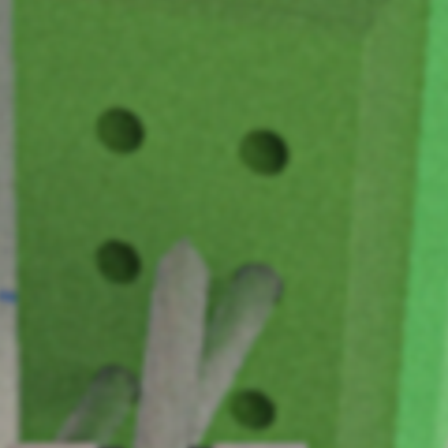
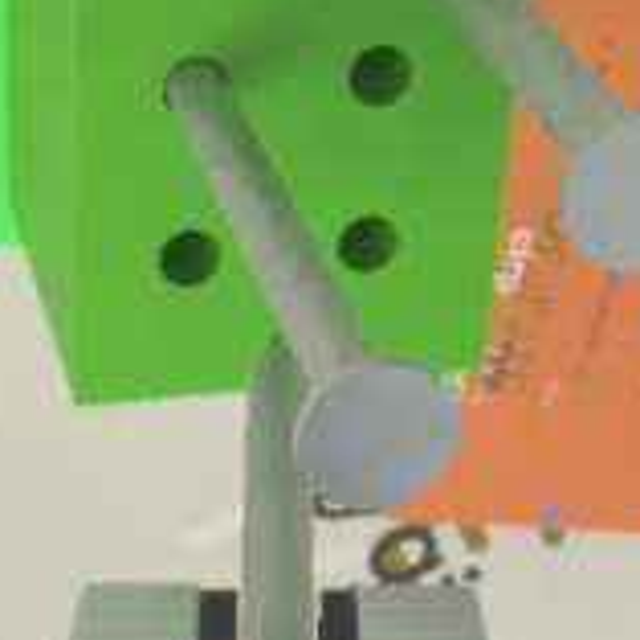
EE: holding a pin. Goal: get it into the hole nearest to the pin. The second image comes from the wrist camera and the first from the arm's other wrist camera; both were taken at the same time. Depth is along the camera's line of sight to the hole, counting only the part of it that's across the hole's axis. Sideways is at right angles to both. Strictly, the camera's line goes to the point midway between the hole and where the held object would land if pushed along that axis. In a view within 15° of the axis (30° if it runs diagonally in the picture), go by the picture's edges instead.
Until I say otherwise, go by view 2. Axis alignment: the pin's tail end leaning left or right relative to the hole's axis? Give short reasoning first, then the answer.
Tip at (278,334)
30 mm back along its center line: (278,603)
If it were straight, that would be at (405,593)
The difference has a component of 118.7 px left
At about 17.27 px/mm, that's 118.7 / 17.27 = 6.9 mm
Its tail end leans asin(6.9 / 30) = 13° that way, so its tip points right
Final answer: Left

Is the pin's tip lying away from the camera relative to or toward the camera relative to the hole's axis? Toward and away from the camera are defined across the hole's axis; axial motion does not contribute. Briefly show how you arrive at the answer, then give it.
View 2: tip at (278,334), hole at (190,258)
View 1: tip at (185,239), hole at (264,152)
Let g be the gap along the axis, d the offset away from view 2's camera, and s the offset to the right in view 2
s ≈ 3.4 mm
In view 2 it looks 7.2 mm out along the axis: 0.52 g + 0.86 d - 0.02 s = 7.2
In view 1 it looks 10.0 mm out along the axis: 0.48 g - 0.55 d + 0.68 s = 10.0
Solving: g = 15.2 mm, d = -0.7 mm
Final answer: Toward
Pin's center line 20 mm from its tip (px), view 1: (173,355)
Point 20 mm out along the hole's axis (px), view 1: (201,249)
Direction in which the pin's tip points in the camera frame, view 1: [0.00, -0.44, 0.90]
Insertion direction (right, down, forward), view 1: [0.25, -0.43, 0.87]
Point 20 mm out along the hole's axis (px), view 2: (253,399)
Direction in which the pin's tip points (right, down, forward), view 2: [0.00, -0.52, 0.86]
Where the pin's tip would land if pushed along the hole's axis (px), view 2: (228,232)
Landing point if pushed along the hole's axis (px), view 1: (233,167)

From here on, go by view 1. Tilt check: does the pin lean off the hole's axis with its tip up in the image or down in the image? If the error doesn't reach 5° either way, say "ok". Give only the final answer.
ok
